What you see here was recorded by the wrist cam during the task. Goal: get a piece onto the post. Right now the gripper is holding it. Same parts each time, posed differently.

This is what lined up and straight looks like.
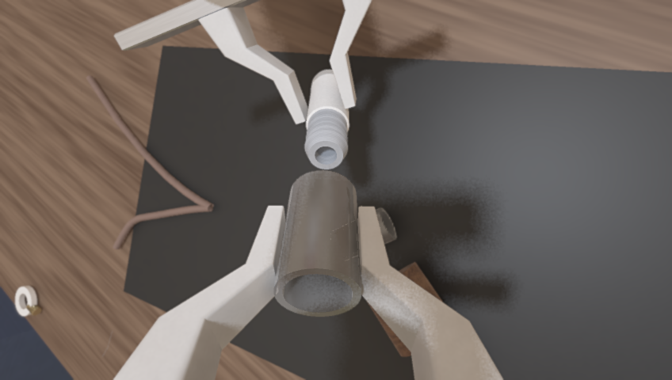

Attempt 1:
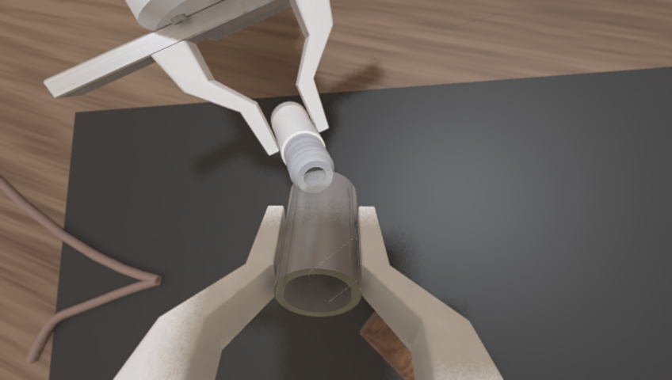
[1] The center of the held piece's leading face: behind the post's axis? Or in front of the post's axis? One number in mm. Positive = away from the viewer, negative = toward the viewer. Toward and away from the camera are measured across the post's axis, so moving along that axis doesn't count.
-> 0.2

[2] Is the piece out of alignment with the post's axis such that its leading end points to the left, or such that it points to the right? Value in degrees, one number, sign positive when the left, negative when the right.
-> -18

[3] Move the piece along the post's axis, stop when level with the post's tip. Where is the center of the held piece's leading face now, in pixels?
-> (315, 177)

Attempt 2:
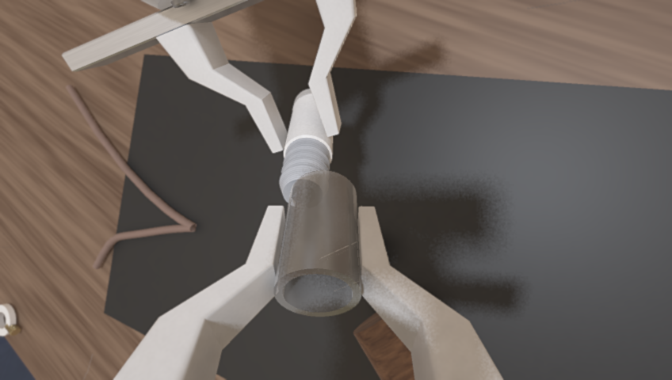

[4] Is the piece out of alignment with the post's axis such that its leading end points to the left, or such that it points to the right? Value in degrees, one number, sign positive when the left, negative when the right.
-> 0

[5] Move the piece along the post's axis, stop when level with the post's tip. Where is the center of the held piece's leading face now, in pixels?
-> (323, 194)

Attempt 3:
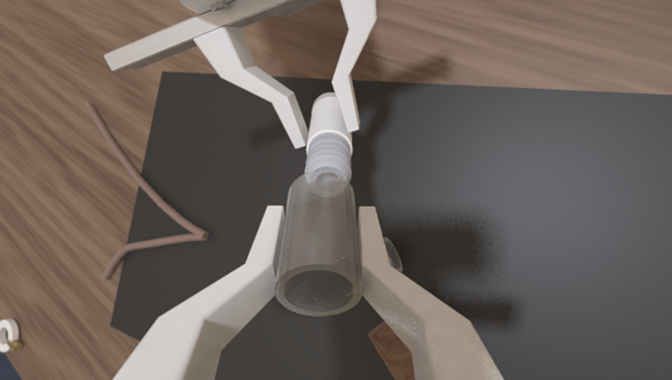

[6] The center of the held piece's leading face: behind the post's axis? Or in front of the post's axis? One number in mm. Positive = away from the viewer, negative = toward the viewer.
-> 0.5

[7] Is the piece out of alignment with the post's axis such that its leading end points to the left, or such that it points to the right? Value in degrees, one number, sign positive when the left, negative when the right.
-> 2

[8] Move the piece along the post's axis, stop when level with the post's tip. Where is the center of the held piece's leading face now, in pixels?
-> (322, 183)

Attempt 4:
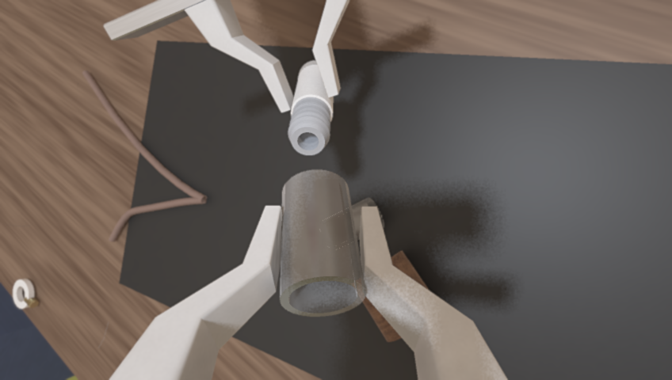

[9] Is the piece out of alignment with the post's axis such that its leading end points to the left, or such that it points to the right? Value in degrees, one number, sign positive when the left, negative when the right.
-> 7

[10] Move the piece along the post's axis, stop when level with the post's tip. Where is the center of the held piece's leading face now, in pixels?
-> (320, 142)
